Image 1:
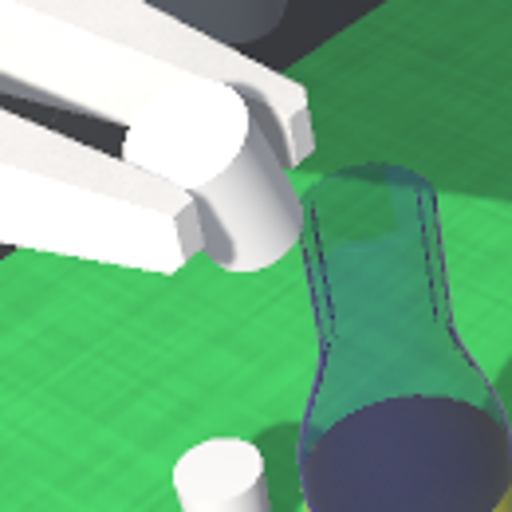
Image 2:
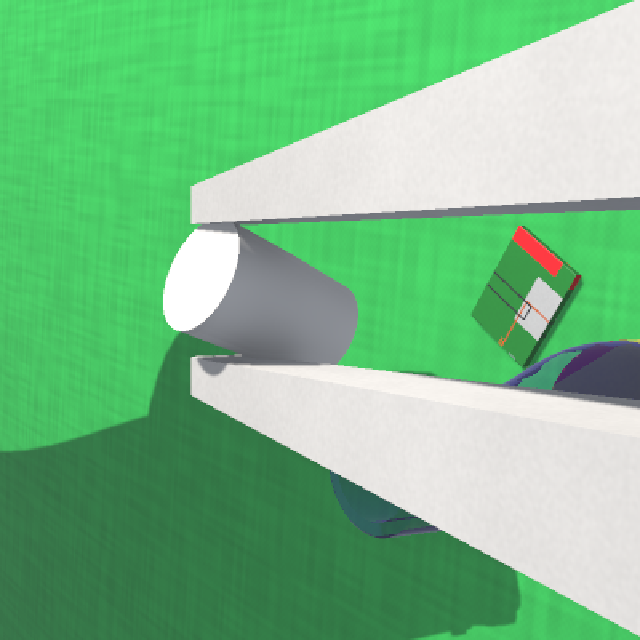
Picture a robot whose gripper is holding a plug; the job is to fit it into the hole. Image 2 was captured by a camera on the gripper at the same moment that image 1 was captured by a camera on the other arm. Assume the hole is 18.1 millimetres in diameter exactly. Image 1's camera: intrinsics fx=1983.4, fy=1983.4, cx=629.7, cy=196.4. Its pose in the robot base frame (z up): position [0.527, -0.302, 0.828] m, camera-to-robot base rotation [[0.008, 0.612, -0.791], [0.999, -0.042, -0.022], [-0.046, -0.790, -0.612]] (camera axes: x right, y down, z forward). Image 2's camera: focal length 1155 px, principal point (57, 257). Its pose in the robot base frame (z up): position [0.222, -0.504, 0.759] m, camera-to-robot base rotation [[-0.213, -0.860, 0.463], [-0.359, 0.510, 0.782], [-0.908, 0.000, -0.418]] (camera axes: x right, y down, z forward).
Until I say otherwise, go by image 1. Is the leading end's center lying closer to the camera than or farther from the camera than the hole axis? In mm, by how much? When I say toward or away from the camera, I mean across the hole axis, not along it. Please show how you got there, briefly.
Image 1: leading end at (254, 226), hole at (365, 204)
Image 2: leading end at (322, 330), hole at (370, 467)
Let g be the gap along the axis, d the offset away from image 1's camera, and s the offset to the right in image 1
s ≈ -17.8 mm
In image 1 it looks -0.6 mm out along the axis: 0.8 g + 0.6 d + 0.02 s = -0.6
In image 2 it looks 4.3 mm out along the axis: 0.78 g - 0.32 d + 0.54 s = 4.3
Solving: g = 11.4 mm, d = -15.6 mm
Final answer: Closer, 15.6 mm

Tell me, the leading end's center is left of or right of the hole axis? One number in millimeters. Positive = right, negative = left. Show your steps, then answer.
Leading end at (254, 226), hole at (365, 204)
Gap along the axis ≈ 11.5 mm
Pushed straight in, it lands at (265, 284)
Its miss has a component of 112.4 px left
Scale that way ≈ 6.31 px/mm
Offset = 112.4 / 6.31 = 17.8 mm
Final answer: -17.8

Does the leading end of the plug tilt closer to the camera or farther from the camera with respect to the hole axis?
Farther

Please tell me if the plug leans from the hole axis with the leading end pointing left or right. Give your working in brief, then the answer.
Leading end at (254, 226)
20 mm back along its center line: (200, 155)
If it were straight, that would be at (231, 120)
The difference has a component of 36.4 px left
At about 6.98 px/mm, that's 36.4 / 6.98 = 5.2 mm
Its rear end leans asin(5.2 / 20) = 15° that way, so its leading end points right
Final answer: Right

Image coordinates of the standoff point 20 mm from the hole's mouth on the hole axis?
(349, 105)

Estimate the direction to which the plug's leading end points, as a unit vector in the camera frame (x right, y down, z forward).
[0.23, 0.53, 0.82]

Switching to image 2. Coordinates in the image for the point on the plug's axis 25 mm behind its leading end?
(200, 274)

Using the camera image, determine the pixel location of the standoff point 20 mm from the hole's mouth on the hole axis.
(271, 477)

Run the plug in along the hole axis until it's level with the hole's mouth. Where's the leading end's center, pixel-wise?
(378, 328)
